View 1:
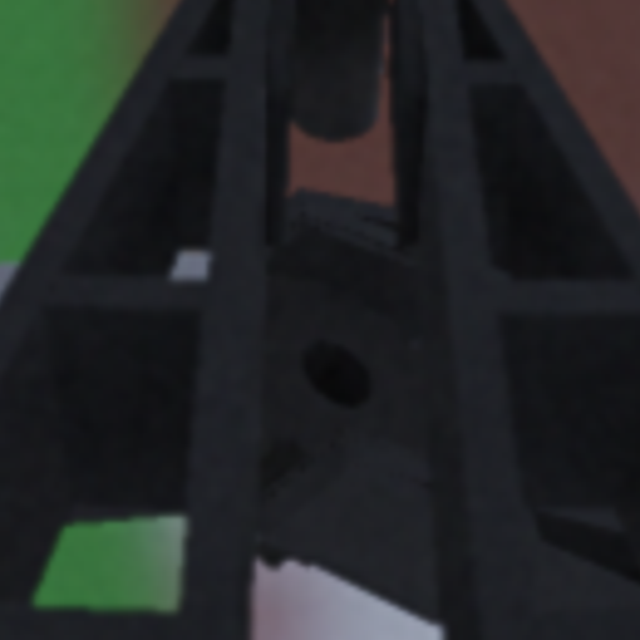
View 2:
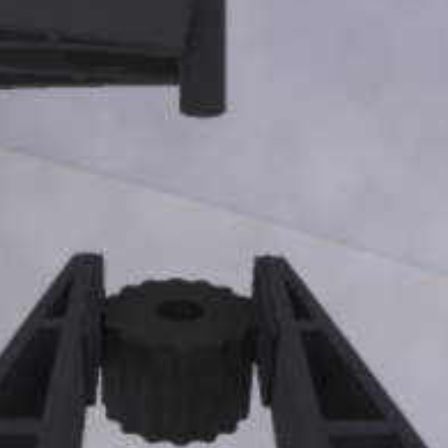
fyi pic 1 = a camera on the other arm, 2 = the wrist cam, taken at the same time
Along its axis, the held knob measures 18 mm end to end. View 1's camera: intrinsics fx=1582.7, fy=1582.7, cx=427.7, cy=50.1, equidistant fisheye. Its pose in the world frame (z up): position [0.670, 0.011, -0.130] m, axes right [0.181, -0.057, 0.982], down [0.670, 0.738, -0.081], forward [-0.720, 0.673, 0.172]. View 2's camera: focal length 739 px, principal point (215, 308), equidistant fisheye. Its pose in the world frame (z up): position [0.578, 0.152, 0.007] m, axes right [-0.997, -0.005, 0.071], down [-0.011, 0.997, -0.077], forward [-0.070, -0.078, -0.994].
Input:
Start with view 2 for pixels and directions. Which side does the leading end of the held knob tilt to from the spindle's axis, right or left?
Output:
Right

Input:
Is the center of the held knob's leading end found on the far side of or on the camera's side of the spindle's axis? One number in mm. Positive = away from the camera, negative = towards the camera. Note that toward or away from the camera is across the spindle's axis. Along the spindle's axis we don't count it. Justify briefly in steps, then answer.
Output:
View 2: leading end at (179, 310), spindle at (202, 110)
View 1: leading end at (337, 373), spindle at (333, 109)
Let g be the gap along the axis, d the offset away from view 2's camera, and s the offset to the right in view 2
s ≈ -3.5 mm
In view 2 it looks 32.5 mm out along the axis: 0.95 g + 0.31 d = 32.5
In view 1 it looks 1.9 mm across the axis (right is positive): -0.99 d - 0.14 s = 1.9
Solving: g = 34.7 mm, d = -1.4 mm
Final answer: -1.4

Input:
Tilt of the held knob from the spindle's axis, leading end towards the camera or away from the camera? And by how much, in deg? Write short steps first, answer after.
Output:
If it were straight, the held knob would be seen about 87° from end-on
It's seen about 117° from end-on
Its back end leans 117 - 87 = 30° away from the camera, so its leading end points towards the camera
Final answer: Towards, 30°

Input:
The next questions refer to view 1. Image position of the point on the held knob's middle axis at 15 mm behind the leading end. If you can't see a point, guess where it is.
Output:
(265, 451)

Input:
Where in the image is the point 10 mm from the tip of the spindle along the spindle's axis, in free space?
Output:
(328, 186)

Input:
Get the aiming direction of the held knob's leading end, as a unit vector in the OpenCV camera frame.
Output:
[0.55, -0.68, -0.48]

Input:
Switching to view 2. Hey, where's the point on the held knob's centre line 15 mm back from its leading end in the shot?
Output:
(176, 387)

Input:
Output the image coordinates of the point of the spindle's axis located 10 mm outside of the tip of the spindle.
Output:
(202, 166)

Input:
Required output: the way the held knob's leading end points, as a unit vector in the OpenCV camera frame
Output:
[0.05, -0.89, -0.44]

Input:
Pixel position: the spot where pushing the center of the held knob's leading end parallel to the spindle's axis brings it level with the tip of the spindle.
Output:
(182, 108)

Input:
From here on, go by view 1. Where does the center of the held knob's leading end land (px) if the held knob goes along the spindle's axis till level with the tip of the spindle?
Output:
(353, 136)

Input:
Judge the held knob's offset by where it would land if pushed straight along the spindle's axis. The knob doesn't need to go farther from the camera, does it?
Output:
Yes, it does.

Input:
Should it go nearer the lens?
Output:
No
